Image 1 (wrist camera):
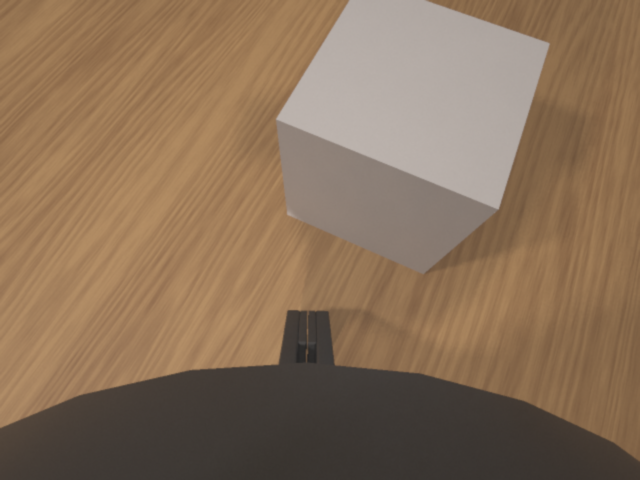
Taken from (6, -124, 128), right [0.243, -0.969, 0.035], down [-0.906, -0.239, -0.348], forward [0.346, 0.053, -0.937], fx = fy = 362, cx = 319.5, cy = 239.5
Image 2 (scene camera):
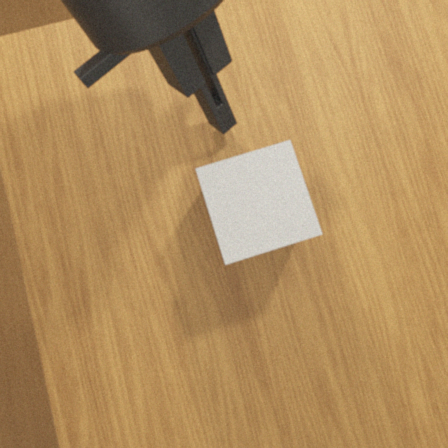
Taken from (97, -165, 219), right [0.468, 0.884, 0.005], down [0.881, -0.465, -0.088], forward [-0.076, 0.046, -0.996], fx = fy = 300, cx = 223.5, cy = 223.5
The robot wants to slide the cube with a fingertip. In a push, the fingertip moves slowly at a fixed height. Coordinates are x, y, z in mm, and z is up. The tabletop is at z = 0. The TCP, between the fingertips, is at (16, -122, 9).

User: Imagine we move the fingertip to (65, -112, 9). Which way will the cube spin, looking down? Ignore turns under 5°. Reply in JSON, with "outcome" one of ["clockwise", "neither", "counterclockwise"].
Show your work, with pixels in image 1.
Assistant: The push goes from (307, 339) to (315, 199).
In image 1, it goes mostly up.
The center of mass is at (396, 143). Projected to the push's height, it's at (384, 173).
The push's line passes left of the center of mass.
Pushing up, left of the center of mass, turns it clockwise.
Answer: {"outcome": "clockwise"}

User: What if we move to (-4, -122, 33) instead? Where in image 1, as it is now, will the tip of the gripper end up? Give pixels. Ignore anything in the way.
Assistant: (285, 416)
